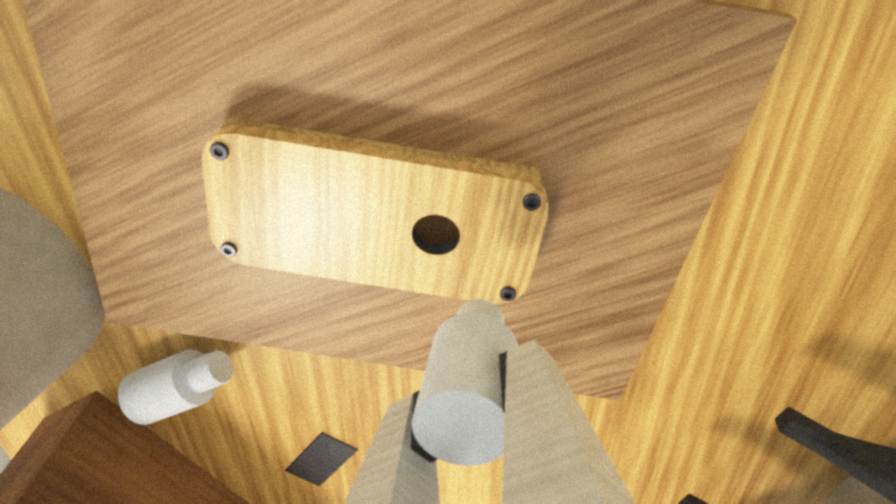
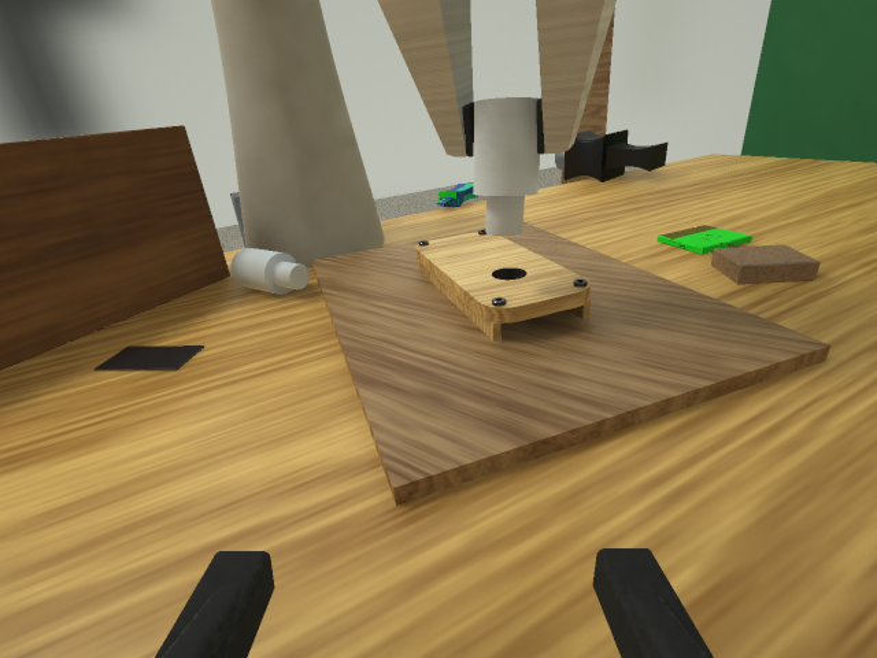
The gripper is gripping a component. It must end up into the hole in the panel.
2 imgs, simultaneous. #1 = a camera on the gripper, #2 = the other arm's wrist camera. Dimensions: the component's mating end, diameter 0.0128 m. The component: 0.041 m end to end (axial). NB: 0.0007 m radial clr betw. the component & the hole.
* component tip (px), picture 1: (480, 317)
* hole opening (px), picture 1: (435, 235)
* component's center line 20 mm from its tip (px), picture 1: (472, 365)
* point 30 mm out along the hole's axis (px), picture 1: (424, 302)
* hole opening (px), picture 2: (509, 273)
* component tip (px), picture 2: (504, 233)
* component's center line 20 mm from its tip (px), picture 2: (506, 172)
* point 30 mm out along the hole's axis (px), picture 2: (507, 197)
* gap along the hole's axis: 21.6 mm
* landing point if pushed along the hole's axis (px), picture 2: (505, 291)
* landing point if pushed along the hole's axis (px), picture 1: (482, 269)
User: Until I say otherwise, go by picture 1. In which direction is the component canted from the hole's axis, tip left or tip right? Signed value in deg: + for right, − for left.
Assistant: 4
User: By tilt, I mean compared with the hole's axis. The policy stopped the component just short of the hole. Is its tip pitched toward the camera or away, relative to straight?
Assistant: Its tip is pitched away from the camera.
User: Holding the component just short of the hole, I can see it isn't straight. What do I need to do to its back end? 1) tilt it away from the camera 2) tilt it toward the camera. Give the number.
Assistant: 1
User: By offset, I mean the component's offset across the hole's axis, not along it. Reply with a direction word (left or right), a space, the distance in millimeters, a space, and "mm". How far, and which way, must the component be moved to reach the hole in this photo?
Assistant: left 14.8 mm
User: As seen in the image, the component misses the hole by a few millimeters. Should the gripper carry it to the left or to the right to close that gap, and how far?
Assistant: To the left, 14.8 mm
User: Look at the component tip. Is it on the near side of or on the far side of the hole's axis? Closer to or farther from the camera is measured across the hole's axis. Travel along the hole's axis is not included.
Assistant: far side
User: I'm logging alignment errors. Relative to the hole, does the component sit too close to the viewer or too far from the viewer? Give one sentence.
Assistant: It sits too far from the viewer.
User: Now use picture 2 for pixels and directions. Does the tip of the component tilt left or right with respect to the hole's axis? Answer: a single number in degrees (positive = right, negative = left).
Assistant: -3
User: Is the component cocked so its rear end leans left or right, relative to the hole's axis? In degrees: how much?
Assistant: right, 3 degrees
